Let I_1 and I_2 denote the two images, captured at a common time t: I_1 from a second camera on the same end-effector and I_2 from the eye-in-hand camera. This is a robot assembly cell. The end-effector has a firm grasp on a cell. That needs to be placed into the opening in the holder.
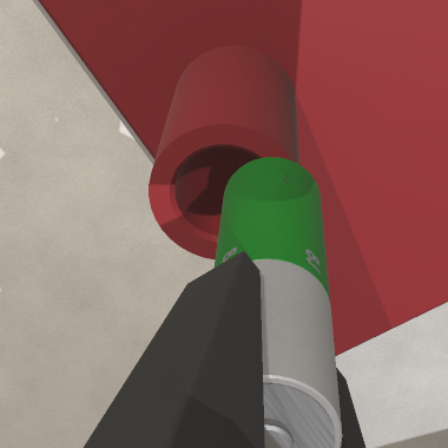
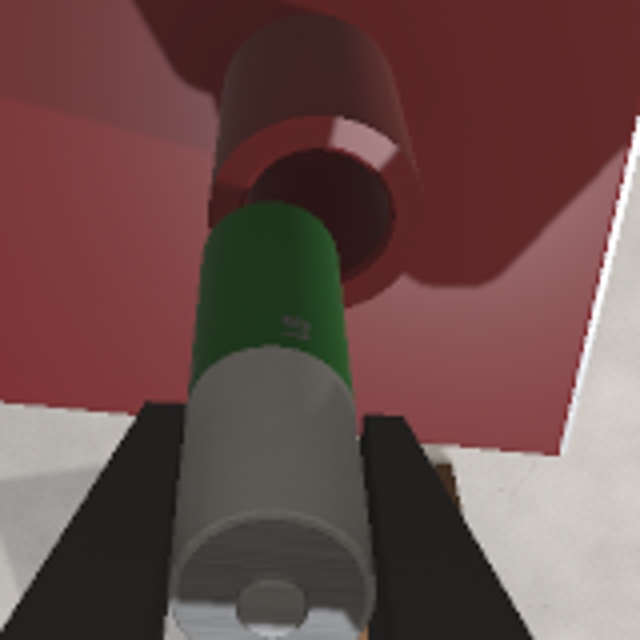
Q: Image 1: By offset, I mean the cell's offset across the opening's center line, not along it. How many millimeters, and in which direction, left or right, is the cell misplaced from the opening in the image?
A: 7 mm, right
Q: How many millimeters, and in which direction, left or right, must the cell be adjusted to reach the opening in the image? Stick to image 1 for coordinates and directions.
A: 7 mm, left
